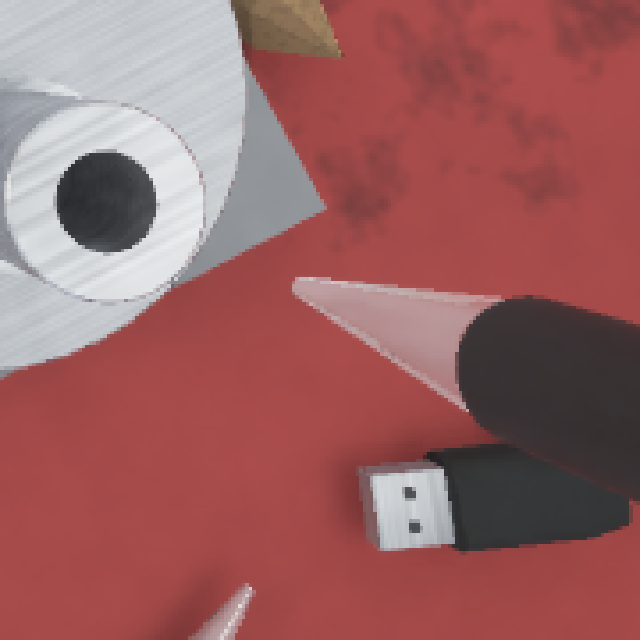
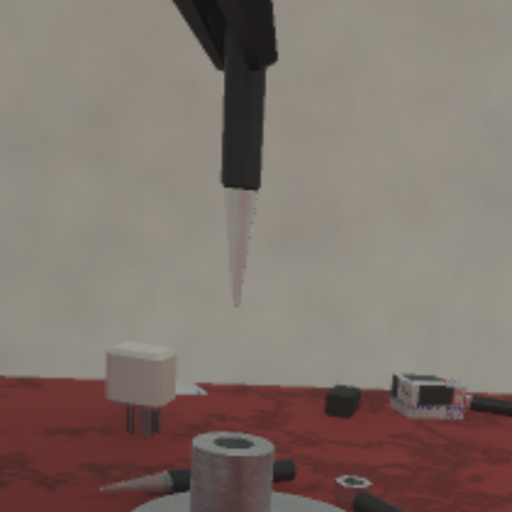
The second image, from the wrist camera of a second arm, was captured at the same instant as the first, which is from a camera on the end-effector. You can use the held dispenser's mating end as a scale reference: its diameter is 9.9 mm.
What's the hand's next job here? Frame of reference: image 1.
Move the held dispenser 2 mm up in the image and 4 mm toward the camera. Then guide it straight in.
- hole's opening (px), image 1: (106, 201)
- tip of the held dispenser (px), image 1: (302, 287)
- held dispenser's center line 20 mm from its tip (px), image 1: (429, 334)
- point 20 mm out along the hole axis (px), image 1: (173, 223)
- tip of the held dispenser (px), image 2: (235, 305)
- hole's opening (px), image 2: (233, 443)
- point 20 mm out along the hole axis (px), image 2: (237, 379)
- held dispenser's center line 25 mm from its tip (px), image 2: (239, 212)
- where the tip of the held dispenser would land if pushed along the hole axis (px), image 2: (229, 446)
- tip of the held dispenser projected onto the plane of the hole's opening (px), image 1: (129, 226)
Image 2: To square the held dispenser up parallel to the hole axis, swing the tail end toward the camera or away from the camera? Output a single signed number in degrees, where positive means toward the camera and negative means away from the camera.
0
